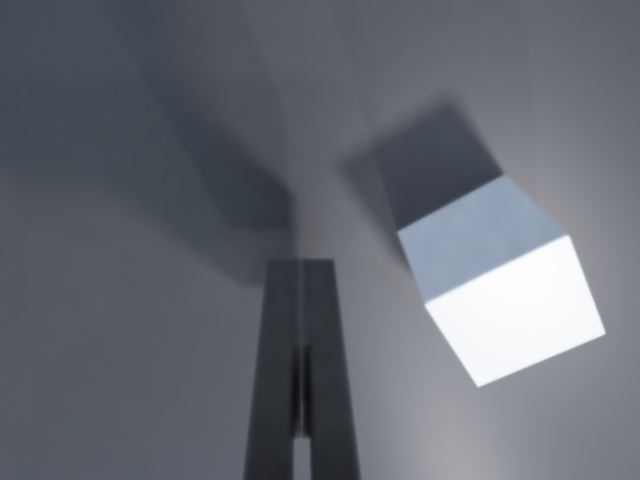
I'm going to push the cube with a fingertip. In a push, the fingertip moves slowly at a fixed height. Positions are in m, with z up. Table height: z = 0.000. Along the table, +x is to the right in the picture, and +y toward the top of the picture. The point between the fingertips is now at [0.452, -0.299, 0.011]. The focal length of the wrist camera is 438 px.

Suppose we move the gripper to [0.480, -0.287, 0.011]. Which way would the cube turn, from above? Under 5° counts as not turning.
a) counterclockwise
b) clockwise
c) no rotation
b

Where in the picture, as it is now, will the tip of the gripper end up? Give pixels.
[452, 253]

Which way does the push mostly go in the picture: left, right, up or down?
right

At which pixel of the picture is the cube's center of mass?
[491, 278]

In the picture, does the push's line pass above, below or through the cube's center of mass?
Above it

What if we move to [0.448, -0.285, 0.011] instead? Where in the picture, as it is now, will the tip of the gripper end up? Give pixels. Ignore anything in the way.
[272, 246]

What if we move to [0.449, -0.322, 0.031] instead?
[284, 475]

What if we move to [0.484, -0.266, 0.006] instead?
[483, 128]
